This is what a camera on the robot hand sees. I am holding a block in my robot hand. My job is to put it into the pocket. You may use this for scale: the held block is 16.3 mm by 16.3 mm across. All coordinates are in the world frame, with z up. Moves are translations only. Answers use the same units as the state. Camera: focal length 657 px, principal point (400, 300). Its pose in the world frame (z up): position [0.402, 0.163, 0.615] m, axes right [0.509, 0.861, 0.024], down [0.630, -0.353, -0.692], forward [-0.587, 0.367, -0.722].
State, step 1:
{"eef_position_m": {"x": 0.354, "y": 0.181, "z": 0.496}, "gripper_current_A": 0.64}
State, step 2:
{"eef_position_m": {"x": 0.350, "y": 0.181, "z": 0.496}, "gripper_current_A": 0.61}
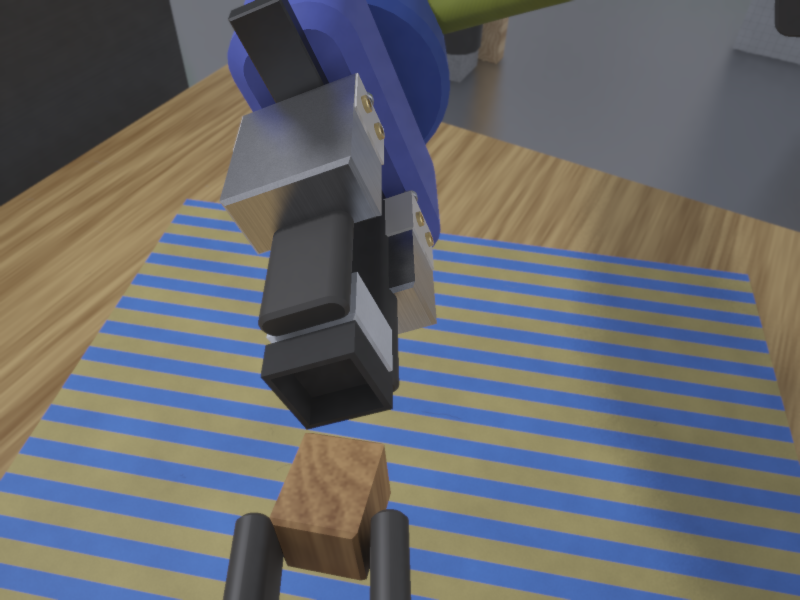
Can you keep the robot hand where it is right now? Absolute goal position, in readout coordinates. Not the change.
{"x": 0.350, "y": 0.181, "z": 0.496}
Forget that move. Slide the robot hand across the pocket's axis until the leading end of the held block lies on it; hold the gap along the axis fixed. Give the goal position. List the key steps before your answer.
Now at {"x": 0.350, "y": 0.181, "z": 0.496}
Move by {"x": -0.002, "y": -0.004, "z": 0.011}
x: 0.350 - 0.002 = 0.348
y: 0.181 - 0.004 = 0.177
z: 0.496 + 0.011 = 0.507
So: {"x": 0.348, "y": 0.177, "z": 0.507}
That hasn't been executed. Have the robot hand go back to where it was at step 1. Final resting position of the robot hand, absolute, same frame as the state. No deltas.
{"x": 0.354, "y": 0.181, "z": 0.496}
